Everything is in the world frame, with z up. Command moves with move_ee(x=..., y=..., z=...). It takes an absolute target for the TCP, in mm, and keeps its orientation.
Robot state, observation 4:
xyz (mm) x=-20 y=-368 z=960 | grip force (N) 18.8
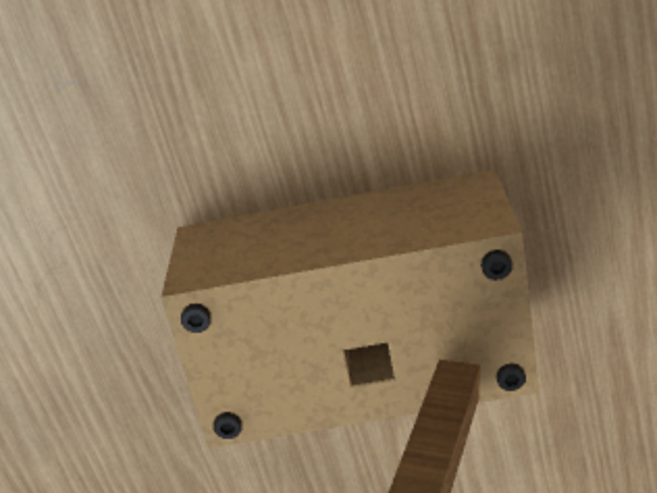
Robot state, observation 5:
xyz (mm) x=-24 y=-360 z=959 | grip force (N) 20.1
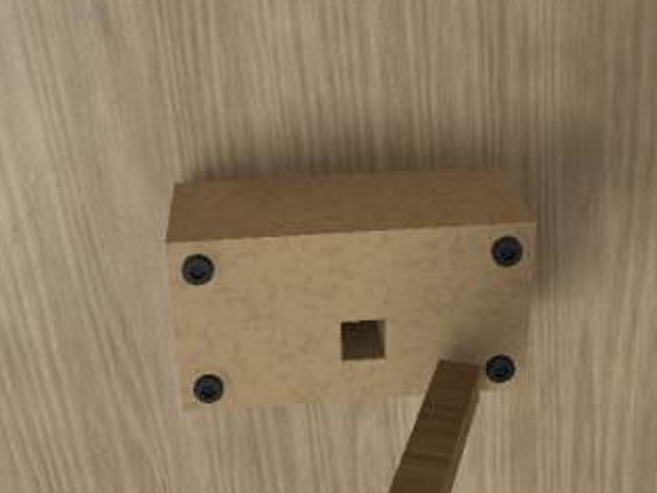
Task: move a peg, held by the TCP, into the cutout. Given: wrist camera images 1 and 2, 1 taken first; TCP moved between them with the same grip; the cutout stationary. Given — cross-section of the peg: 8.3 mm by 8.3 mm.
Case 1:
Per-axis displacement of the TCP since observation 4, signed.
x=-4 y=8 z=-1

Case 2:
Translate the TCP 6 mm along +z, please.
move_ee(x=-24, y=-360, z=965)

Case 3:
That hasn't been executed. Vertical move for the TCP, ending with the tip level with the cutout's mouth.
move_ee(x=-24, y=-360, z=957)
